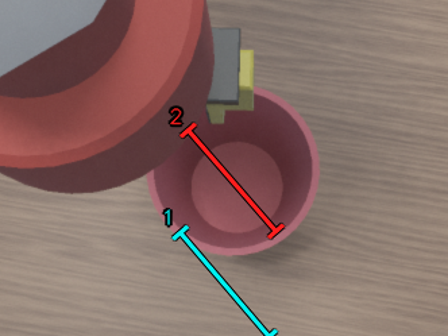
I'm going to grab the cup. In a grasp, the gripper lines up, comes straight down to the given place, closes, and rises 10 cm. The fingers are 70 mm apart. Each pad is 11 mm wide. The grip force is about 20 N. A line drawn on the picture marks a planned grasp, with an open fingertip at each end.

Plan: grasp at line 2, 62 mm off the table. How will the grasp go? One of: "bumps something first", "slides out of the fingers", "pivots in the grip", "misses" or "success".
bumps something first
